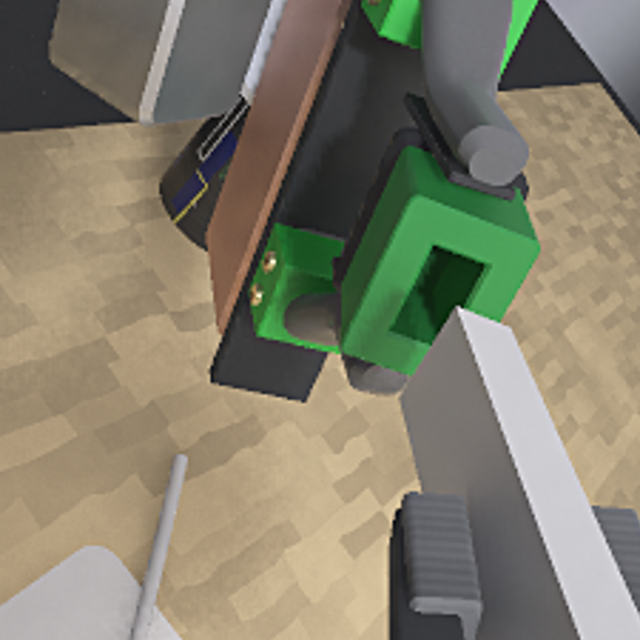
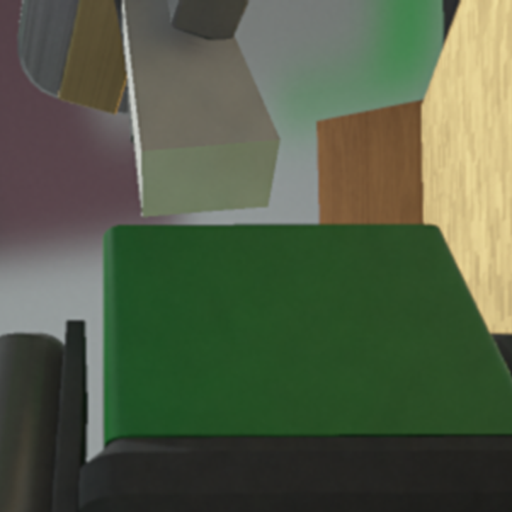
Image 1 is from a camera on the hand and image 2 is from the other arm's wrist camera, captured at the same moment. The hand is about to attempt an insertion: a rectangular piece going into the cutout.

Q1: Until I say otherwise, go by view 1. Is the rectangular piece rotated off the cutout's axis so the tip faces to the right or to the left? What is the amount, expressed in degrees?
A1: 5.7 deg left

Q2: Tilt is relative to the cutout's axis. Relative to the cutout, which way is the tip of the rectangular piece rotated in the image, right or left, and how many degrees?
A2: Left, 5.7 degrees
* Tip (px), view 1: (453, 363)
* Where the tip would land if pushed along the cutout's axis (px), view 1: (441, 291)
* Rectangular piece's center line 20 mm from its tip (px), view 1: (487, 464)
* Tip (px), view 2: (207, 180)

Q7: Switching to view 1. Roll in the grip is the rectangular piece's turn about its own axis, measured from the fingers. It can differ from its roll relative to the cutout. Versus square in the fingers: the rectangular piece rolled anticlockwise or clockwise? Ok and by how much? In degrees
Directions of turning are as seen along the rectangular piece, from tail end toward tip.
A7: 20.7 deg clockwise
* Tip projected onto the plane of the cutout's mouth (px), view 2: (228, 307)

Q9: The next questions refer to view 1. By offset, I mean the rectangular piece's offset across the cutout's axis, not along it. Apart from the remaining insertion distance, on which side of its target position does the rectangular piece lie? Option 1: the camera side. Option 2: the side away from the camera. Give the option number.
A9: 1

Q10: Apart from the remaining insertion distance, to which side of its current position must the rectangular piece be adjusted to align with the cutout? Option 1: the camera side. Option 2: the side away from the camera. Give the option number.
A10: 2
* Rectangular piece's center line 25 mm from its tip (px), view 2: (184, 86)

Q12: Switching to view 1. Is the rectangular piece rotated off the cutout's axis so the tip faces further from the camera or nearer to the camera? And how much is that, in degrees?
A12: 2.9 deg nearer

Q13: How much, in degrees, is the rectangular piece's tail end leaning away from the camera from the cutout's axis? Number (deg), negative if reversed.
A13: +2.9
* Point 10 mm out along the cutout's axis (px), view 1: (442, 336)
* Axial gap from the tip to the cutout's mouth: 19 mm
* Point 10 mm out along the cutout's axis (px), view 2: (232, 236)

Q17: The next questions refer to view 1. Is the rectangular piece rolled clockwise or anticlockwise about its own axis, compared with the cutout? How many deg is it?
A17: 4.4 deg clockwise

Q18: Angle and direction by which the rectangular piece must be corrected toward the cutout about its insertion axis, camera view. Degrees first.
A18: 4.4° counterclockwise
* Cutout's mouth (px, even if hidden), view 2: (246, 308)
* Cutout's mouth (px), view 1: (437, 300)

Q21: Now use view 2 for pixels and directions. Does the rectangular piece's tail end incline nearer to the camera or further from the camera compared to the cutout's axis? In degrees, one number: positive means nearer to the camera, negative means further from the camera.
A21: -5.8
